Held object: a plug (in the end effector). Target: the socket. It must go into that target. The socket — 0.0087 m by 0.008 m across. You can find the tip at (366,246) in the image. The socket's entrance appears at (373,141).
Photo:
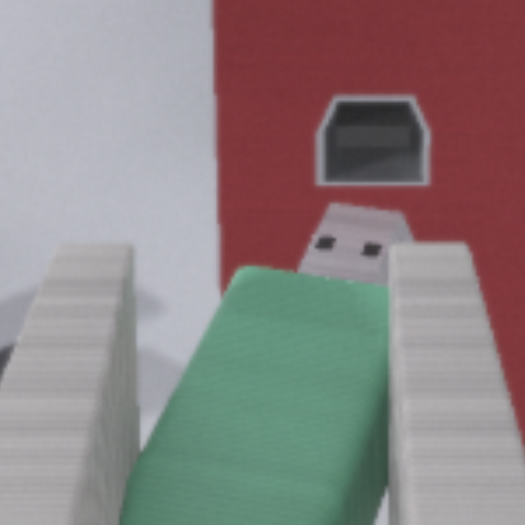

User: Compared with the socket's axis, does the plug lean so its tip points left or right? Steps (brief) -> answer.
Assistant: Tip at (366,246)
30 mm back along its center line: (255,501)
If it were straight, that would be at (375,506)
The difference has a component of 119.9 px left
At about 15.65 px/mm, that's 119.9 / 15.65 = 7.7 mm
Its rear end leans asin(7.7 / 30) = 15° that way, so its tip points right
So: Right
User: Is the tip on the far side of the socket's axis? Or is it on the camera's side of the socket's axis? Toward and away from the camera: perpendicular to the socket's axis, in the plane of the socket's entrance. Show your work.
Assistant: Tip at (366,246), socket at (373,141)
Gap along the axis ≈ 19.0 mm
Pushed straight in, it lands at (362,124)
Its miss has a component of 17.6 px towards the camera
Scale that way ≈ 10.11 px/mm
Offset = 17.6 / 10.11 = 1.7 mm
So: Camera's side
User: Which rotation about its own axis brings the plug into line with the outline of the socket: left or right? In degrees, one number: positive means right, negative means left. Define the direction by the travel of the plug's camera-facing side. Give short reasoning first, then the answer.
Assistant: Across its tip, its midline runs from (316,238) to (417,253)
Matched to the socket, that would run from (316,238) to (417,253)
So it's rolled about 0°
So: 0
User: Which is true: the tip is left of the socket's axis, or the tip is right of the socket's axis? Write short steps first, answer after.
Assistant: Tip at (366,246), socket at (373,141)
Gap along the axis ≈ 19.0 mm
Pushed straight in, it lands at (362,124)
Its miss has a component of 10.3 px left
Scale that way ≈ 11.63 px/mm
Offset = 10.3 / 11.63 = 0.9 mm
So: Left
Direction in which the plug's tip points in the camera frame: [0.26, -0.42, 0.87]
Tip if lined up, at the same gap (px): (378,264)
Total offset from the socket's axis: 2.0 mm
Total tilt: 15°
